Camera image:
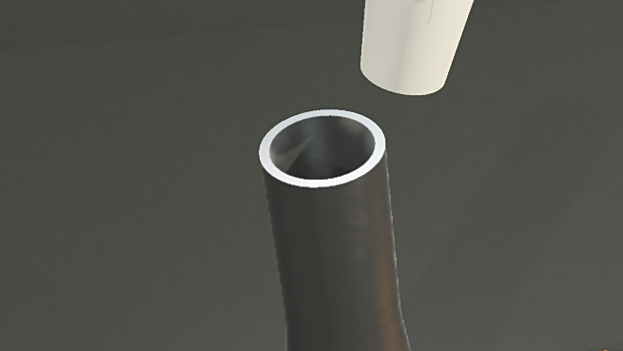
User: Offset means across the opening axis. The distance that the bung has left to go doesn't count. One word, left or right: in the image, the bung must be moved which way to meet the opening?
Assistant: left
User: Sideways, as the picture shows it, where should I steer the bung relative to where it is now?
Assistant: Further left
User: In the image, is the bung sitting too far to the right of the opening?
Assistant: Yes
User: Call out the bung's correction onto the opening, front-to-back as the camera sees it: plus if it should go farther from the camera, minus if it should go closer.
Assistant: -4.3 mm
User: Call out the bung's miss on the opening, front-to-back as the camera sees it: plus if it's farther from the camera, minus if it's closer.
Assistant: +4.3 mm
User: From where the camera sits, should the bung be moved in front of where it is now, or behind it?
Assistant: in front
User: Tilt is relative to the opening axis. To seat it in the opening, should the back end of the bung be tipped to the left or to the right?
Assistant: left
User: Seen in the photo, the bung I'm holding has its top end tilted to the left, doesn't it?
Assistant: No
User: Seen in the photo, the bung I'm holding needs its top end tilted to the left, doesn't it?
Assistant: Yes
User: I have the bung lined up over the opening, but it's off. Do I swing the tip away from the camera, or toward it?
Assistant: Away from the camera.
